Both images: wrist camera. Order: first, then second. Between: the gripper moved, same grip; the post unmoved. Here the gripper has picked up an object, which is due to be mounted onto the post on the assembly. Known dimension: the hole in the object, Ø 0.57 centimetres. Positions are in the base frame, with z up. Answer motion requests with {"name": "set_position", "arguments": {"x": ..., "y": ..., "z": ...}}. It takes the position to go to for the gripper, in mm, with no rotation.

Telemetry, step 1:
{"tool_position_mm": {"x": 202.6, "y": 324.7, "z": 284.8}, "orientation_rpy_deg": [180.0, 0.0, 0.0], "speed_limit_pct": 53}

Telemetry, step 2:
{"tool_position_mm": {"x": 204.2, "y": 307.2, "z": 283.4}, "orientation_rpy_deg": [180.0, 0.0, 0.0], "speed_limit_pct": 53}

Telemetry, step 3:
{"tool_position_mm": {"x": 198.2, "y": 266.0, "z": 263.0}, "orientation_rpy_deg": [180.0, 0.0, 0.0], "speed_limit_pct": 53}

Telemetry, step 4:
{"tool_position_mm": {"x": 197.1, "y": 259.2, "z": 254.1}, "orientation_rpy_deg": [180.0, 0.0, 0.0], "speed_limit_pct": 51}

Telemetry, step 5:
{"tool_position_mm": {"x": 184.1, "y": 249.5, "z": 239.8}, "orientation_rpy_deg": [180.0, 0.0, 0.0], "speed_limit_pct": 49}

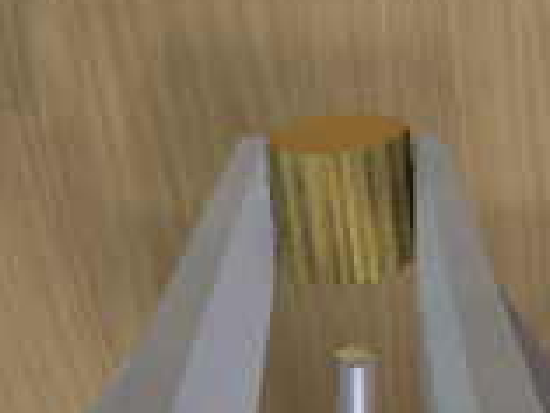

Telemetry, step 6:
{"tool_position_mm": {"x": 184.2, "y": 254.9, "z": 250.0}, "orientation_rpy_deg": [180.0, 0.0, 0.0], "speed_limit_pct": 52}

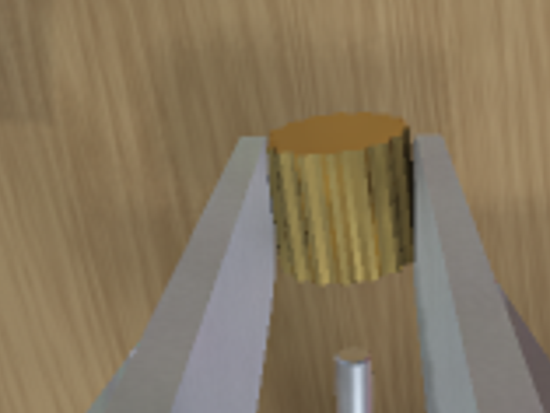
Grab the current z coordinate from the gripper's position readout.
250.0 mm
